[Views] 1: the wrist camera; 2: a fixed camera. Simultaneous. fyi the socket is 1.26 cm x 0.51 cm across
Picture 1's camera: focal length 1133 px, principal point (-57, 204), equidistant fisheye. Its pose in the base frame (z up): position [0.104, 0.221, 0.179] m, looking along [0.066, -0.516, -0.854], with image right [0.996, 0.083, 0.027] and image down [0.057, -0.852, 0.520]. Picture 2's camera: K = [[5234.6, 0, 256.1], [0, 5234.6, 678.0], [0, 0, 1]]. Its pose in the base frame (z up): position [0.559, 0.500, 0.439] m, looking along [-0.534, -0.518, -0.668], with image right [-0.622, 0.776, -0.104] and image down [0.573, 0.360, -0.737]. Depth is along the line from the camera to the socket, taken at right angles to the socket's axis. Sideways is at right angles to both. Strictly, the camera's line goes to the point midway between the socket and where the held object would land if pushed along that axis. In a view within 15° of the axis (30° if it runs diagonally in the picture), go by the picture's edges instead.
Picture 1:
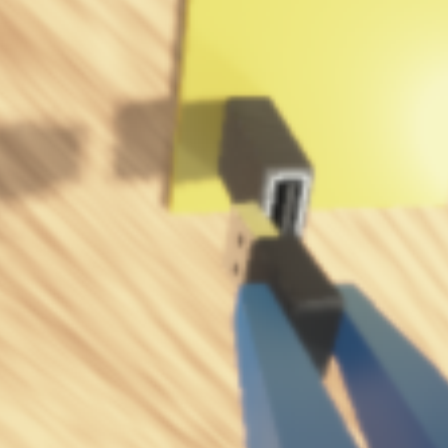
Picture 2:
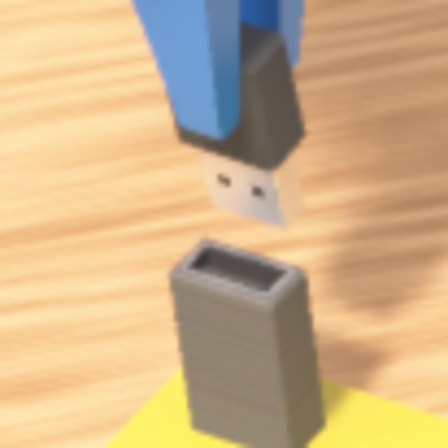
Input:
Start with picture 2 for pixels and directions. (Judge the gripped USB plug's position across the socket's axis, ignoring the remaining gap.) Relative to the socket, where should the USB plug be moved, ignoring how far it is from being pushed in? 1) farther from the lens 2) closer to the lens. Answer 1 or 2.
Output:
2

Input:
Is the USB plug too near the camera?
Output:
No

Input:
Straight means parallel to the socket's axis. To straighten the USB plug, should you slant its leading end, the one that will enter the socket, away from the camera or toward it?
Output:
toward

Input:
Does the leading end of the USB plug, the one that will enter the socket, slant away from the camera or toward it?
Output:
away

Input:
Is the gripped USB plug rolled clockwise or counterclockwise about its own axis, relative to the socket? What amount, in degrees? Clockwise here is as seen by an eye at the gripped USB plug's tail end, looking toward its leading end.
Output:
Clockwise, 1.4 degrees

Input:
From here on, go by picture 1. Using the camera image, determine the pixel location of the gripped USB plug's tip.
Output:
(238, 234)

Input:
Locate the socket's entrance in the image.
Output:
(284, 211)

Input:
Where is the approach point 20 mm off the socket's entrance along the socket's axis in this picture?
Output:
(321, 282)

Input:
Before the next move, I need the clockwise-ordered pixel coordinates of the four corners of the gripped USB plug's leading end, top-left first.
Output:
(230, 203), (256, 201), (245, 264), (220, 266)

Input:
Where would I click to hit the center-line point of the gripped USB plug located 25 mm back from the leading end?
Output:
(300, 327)

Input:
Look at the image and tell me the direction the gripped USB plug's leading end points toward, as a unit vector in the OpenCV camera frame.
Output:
[-0.15, -0.51, 0.85]

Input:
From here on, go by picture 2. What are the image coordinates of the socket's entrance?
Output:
(236, 269)

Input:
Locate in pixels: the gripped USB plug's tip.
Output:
(258, 207)

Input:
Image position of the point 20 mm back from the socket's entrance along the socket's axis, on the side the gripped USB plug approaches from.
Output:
(219, 143)

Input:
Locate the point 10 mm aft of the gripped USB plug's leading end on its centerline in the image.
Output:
(245, 150)

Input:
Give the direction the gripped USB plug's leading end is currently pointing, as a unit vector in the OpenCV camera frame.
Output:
[0.17, 0.66, 0.74]

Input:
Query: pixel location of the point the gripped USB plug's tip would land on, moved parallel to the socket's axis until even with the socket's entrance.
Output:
(261, 228)

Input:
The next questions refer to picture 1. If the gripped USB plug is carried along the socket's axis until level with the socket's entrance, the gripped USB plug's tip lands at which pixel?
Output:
(233, 222)

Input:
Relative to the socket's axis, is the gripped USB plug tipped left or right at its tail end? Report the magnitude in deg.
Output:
Right, 6.2 degrees

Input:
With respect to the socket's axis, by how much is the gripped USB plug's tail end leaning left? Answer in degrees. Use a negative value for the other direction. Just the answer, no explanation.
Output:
-6.2
